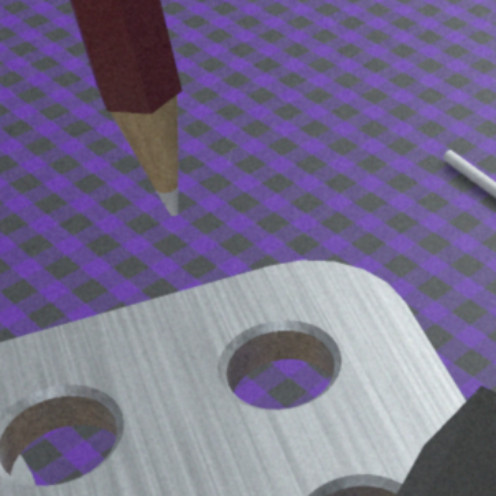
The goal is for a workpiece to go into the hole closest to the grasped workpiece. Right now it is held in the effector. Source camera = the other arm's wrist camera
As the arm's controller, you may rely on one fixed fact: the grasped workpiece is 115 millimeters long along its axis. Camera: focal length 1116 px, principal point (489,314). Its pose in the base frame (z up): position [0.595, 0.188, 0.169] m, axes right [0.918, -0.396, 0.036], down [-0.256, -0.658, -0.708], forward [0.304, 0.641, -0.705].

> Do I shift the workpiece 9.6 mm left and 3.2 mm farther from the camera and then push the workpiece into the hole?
Not yet. That move goes the wrong way. Swing the workpiece's upper end 2 degrees right and 5 degrees farther from the camera, pivoting on its lower end. Move the workpiece 9.6 mm right and 3.2 mm farther from the camera. Then slide it straight in.
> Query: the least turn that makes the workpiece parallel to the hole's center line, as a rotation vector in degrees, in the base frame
[-5, 3, 0]
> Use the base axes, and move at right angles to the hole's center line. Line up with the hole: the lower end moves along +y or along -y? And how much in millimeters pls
1.9 mm +y
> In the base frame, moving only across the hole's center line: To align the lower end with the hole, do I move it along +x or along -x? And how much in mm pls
9.9 mm +x
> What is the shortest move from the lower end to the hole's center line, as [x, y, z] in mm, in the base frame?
[9.9, 1.9, 0.0]
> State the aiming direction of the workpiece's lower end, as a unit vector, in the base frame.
[0.05, 0.09, -0.99]
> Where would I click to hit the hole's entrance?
(280,363)
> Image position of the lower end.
(174,213)
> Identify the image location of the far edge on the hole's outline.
(272,326)
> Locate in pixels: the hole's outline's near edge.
(288,403)
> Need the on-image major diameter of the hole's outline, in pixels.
109
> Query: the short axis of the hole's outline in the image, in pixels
78
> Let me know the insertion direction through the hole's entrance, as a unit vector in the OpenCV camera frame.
[-0.04, 0.71, 0.70]
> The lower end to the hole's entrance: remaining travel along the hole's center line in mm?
31.4 mm
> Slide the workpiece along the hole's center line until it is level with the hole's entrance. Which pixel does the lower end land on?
(212,393)
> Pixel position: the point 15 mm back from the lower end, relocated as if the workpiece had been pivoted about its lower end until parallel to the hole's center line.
(151,103)
